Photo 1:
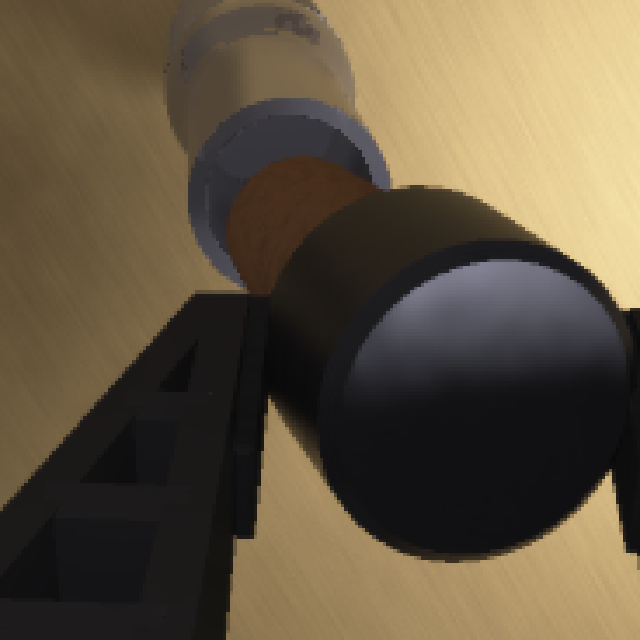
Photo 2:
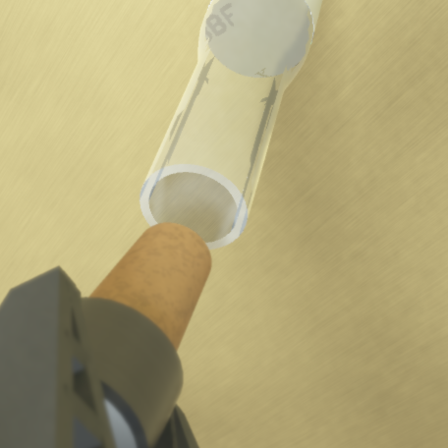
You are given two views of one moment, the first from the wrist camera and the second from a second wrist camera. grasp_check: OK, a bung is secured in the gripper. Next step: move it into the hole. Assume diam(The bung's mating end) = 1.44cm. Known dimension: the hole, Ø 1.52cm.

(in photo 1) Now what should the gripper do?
Swing the bung's rear end 12° left, pivoting on its tip. Then slide it straight in.
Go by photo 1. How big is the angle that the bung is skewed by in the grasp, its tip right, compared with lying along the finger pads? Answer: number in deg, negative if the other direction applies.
-18
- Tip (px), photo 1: (299, 229)
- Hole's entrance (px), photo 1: (290, 199)
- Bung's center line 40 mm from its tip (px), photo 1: (480, 403)
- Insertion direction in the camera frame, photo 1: [-0.09, -0.25, 0.96]
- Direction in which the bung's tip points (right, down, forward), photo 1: [-0.29, -0.27, 0.92]
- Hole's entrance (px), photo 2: (192, 208)
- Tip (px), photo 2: (173, 257)
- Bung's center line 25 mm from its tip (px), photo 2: (115, 352)
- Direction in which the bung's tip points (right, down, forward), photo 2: [0.39, -0.50, 0.77]
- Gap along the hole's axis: 12.1 mm
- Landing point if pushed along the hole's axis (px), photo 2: (191, 209)
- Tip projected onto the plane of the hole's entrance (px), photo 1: (290, 197)
